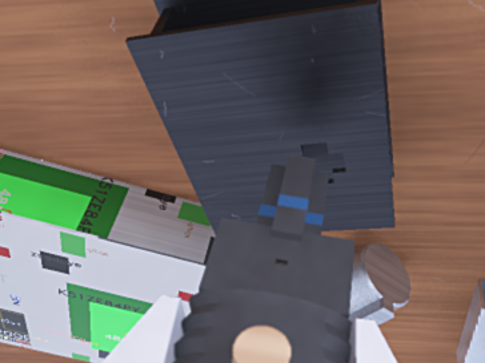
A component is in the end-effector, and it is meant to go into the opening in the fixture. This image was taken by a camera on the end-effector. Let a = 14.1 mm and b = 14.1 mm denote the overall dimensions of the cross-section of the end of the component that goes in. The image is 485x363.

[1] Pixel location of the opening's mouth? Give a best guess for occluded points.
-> [317, 164]

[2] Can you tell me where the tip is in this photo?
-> [298, 178]

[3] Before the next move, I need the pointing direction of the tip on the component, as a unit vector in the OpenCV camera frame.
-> [0.14, -0.72, 0.68]

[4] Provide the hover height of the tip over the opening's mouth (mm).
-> 15 mm

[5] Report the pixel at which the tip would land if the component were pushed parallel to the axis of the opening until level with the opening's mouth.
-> [304, 138]

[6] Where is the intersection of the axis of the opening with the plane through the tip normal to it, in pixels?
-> [313, 204]

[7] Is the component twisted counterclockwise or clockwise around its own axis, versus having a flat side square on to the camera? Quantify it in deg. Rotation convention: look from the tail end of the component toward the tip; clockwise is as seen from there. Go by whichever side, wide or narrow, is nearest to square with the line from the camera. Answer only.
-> Counterclockwise, 2°

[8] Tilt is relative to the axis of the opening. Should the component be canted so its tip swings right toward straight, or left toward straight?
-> Left

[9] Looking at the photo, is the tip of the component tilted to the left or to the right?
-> To the right.

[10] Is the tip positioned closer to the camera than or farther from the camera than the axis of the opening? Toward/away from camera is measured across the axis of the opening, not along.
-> Closer

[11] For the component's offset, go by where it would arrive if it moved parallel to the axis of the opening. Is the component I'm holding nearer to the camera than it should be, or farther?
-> It's nearer than it should be.

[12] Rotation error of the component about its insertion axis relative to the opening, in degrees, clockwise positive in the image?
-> +17

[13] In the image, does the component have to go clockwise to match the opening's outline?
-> No.

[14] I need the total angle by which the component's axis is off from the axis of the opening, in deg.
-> 4°
